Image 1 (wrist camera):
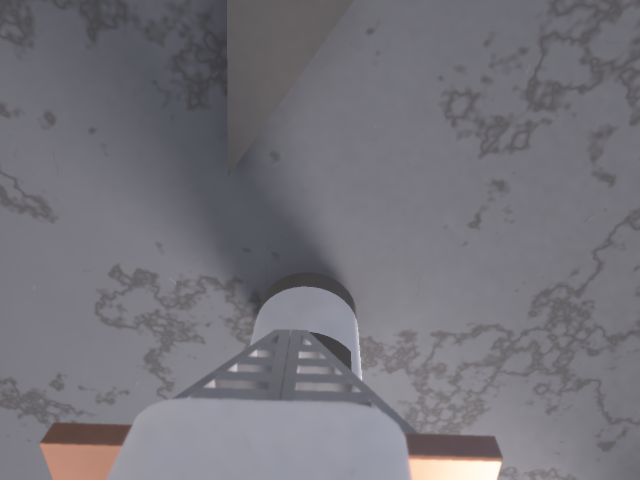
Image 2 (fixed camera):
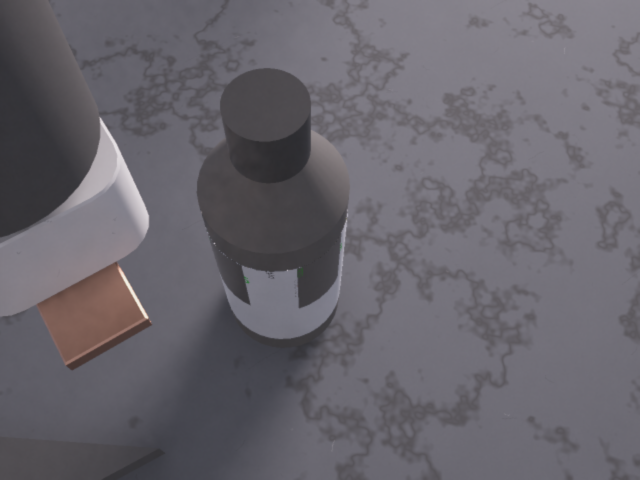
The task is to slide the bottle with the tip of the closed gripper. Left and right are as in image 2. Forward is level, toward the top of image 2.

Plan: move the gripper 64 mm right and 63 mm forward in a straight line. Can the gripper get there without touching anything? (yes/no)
no
